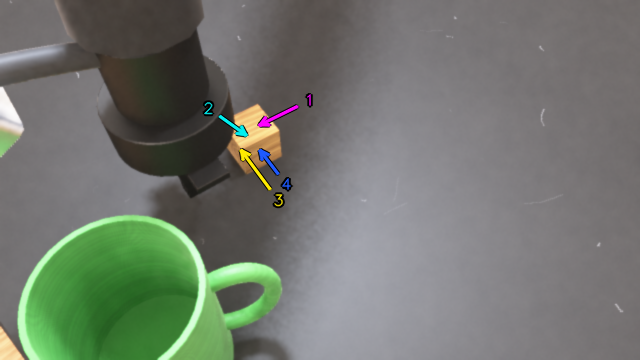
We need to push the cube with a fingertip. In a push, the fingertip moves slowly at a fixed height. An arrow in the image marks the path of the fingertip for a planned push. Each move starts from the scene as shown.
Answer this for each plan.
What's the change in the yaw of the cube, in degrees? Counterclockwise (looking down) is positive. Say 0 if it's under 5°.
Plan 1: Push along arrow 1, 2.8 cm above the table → 0
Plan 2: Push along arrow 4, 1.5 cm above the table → 0
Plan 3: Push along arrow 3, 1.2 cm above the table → -21
